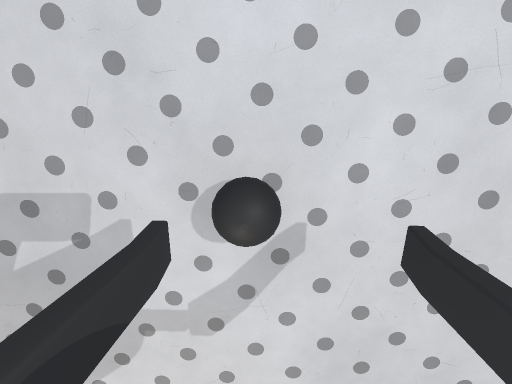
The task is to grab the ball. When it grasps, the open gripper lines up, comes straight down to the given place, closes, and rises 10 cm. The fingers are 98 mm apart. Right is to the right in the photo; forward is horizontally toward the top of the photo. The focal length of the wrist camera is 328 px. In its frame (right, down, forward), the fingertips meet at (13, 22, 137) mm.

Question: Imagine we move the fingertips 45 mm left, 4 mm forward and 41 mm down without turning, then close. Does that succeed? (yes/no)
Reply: yes

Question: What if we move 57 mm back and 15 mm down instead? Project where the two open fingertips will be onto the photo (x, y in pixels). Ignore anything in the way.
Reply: (187, 322) and (374, 327)

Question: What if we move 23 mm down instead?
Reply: (182, 218) and (385, 222)

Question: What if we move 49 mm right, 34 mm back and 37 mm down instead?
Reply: (280, 263) and (457, 267)

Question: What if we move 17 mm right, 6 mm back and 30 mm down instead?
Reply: (218, 224) and (412, 228)
